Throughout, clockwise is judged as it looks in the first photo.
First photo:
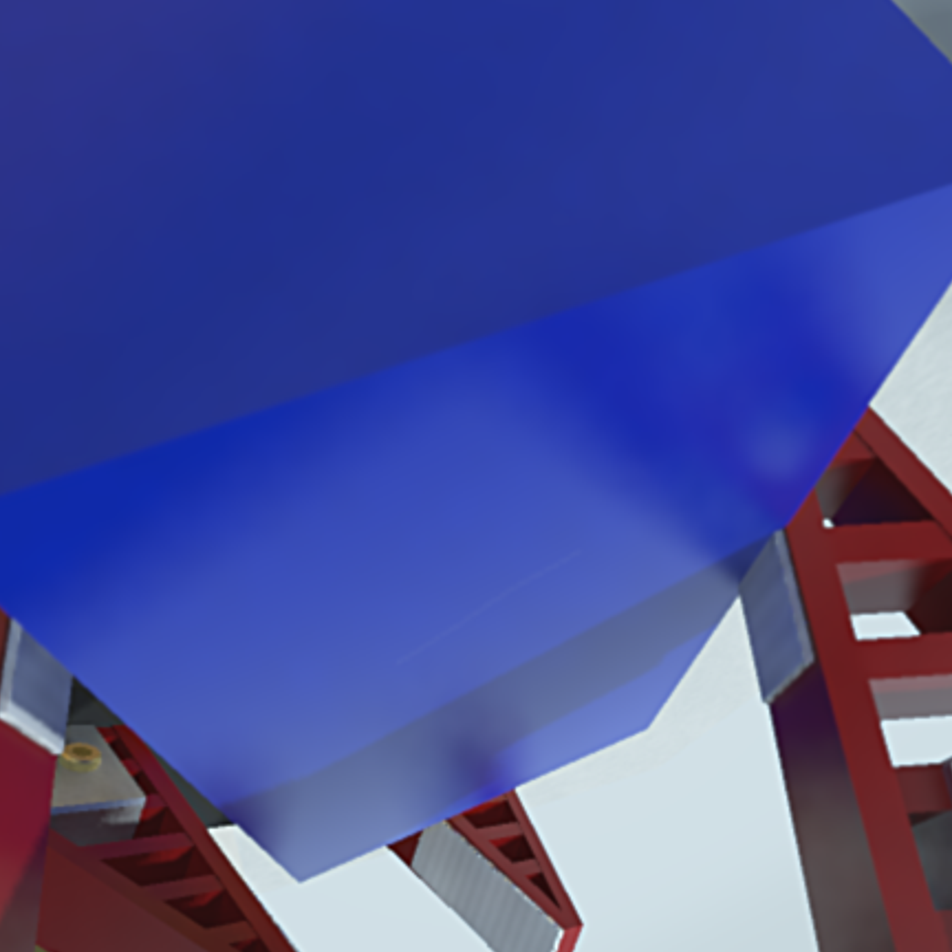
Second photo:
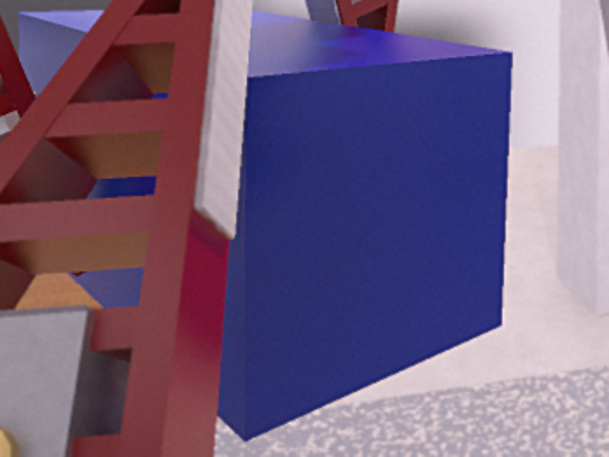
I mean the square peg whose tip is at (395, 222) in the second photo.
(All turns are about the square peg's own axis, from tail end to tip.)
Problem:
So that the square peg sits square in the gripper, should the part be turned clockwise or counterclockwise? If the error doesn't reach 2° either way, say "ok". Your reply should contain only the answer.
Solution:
Clockwise
